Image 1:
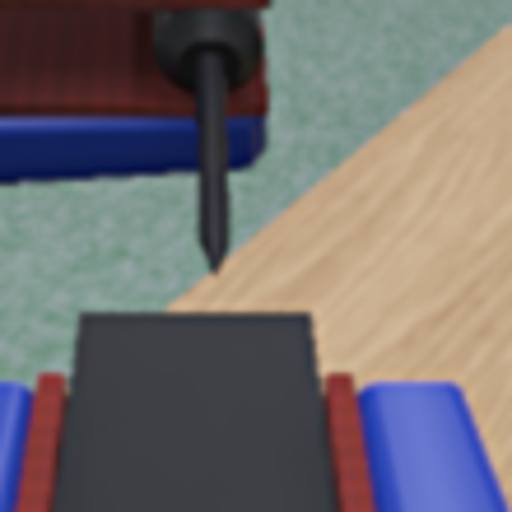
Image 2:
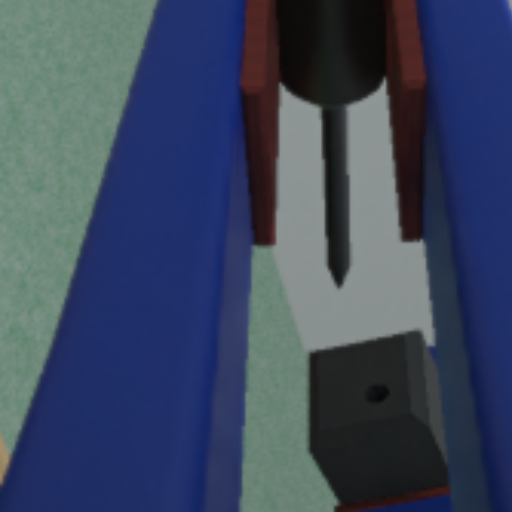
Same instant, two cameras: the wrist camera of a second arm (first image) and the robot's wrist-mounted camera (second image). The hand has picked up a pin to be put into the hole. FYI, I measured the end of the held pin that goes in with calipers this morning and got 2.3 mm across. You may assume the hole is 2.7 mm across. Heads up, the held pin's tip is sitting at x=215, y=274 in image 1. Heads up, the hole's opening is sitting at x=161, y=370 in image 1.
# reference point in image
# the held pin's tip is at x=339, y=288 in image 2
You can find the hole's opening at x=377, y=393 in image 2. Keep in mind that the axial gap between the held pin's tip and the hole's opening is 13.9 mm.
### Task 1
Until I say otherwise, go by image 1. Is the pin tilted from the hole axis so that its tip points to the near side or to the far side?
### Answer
far side
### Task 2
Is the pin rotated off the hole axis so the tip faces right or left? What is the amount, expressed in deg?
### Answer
1° right
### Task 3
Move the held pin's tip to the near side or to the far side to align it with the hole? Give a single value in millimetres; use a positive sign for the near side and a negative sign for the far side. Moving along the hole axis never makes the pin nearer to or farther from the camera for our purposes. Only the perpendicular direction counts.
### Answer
-0.1
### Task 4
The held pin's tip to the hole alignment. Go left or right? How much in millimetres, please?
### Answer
3.6 mm left
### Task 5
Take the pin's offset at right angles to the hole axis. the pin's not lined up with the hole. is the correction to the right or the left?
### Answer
to the left
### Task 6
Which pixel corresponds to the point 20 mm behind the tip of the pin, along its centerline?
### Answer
x=211, y=108
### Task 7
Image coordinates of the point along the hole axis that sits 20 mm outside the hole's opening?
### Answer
x=166, y=239
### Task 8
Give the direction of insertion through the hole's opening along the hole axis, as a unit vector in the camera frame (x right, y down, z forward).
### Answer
[0.00, 0.32, -0.95]
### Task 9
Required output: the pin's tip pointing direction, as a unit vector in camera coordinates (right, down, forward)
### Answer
[0.01, 0.56, -0.83]
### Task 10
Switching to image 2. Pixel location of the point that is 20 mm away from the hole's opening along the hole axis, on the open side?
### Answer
x=321, y=274
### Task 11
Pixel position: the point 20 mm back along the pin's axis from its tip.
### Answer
x=334, y=141
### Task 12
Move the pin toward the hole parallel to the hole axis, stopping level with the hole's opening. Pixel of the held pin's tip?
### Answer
x=376, y=368
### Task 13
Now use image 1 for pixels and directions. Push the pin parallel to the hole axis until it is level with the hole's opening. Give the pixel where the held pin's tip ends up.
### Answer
x=218, y=369
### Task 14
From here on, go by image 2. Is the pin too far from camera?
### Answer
Yes
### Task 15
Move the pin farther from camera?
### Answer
No
